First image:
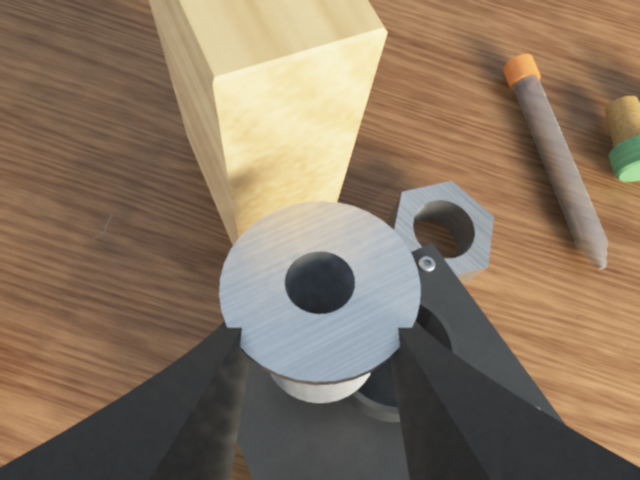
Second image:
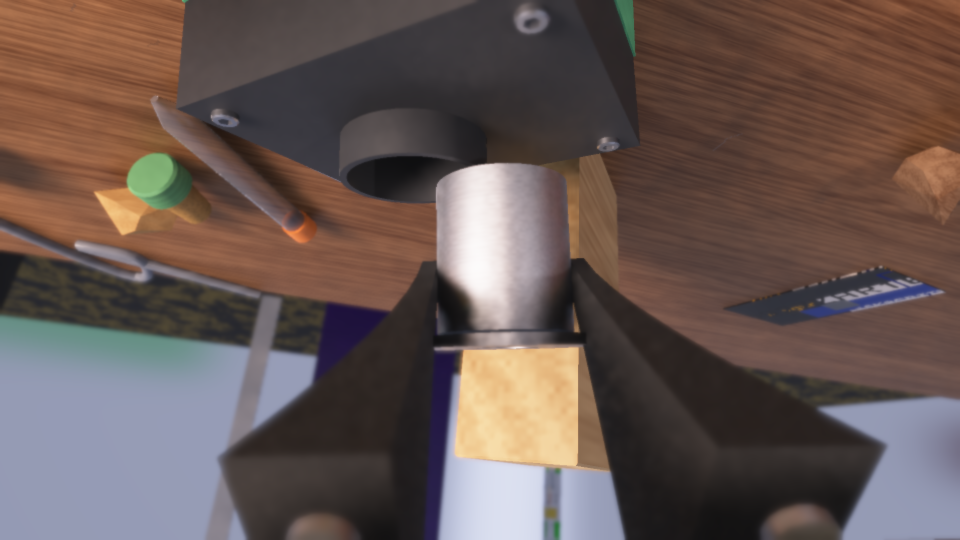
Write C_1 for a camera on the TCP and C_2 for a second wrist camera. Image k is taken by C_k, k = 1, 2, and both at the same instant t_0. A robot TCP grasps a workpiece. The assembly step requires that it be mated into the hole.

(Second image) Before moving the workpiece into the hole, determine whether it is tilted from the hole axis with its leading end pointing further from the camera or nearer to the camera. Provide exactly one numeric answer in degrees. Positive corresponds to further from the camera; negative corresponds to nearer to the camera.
0

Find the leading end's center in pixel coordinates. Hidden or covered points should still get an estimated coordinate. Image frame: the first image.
[320, 345]

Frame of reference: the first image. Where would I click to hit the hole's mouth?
[394, 348]

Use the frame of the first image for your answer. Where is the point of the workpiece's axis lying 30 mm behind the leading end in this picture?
[319, 285]

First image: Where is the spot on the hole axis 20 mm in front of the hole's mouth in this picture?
[408, 313]

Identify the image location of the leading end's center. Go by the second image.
[501, 187]

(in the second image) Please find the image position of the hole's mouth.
[414, 181]

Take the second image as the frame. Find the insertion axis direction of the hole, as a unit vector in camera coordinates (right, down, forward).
[-0.02, -0.98, 0.17]

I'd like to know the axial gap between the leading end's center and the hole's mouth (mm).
1.5 mm

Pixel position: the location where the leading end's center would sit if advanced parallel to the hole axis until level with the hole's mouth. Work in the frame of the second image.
[501, 180]

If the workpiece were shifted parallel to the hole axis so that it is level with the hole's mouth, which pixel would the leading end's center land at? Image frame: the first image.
[320, 347]

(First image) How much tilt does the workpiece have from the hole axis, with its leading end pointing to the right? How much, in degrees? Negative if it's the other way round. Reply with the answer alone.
0

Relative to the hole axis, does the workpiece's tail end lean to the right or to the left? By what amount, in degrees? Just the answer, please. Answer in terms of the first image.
0 deg
